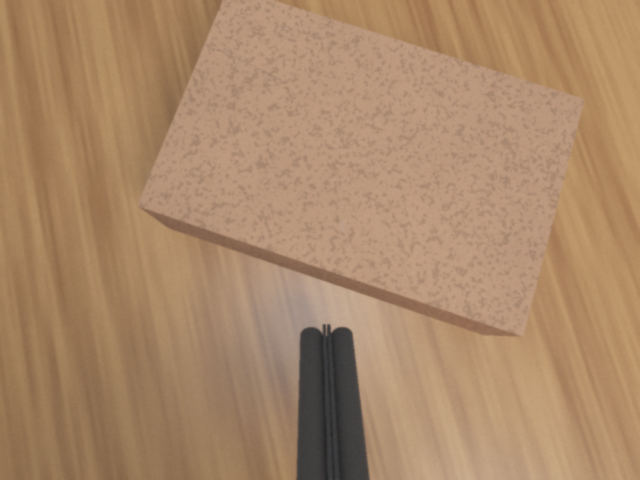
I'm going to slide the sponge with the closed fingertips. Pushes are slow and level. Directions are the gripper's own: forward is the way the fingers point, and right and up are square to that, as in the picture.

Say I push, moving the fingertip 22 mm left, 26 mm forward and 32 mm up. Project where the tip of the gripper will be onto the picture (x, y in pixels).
[240, 199]

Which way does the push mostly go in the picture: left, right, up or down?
up

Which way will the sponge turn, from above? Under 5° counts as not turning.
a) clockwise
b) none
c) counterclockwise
a

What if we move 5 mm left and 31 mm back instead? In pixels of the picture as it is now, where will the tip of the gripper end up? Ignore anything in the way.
[304, 470]

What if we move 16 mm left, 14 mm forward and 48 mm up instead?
[254, 157]

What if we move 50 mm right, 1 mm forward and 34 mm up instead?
[555, 237]
